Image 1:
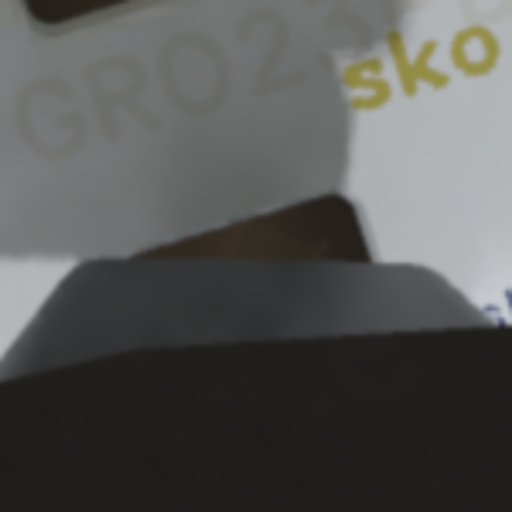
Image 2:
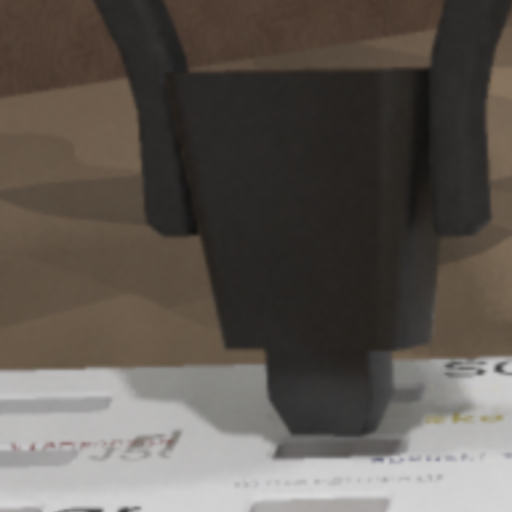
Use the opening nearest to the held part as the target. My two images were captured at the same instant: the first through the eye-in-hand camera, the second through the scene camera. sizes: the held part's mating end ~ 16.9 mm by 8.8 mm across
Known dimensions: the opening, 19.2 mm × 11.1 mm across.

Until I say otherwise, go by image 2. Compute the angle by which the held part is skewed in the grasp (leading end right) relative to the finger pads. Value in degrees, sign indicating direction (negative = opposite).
0

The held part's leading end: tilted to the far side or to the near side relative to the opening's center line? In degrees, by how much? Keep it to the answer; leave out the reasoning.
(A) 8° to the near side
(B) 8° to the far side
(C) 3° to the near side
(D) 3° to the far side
A

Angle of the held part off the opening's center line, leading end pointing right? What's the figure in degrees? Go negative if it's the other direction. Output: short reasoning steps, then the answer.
Leading end at (333, 433)
50 mm back along its center line: (312, 87)
If it were straight, that would be at (306, 91)
The difference has a component of 6.3 px right
At about 7.08 px/mm, that's 6.3 / 7.08 = 0.9 mm
Its tail end leans asin(0.9 / 50) = 1° that way, so its leading end points left
Final answer: -1

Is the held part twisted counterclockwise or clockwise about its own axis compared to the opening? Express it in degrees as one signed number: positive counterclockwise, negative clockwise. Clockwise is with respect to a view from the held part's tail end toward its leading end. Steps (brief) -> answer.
Across its leading end, its midline runs from (298, 432) to (368, 434)
Matched to the opening, that would run from (295, 434) to (372, 432)
So it's rolled about 19° clockwise
Final answer: -19
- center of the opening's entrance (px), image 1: (252, 290)
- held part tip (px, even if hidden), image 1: (248, 309)
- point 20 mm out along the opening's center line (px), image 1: (275, 415)
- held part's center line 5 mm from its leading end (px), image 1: (250, 329)
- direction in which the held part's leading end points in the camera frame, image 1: [0.05, -0.10, 0.99]
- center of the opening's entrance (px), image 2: (339, 446)
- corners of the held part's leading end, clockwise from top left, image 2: (290, 435), (307, 430), (377, 431), (360, 436)
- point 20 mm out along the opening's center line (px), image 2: (328, 313)
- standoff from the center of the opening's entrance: 2.1 mm
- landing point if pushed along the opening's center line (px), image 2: (334, 447)
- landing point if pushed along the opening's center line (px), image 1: (245, 297)

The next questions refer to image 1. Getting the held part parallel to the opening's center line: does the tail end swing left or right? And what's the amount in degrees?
1° right
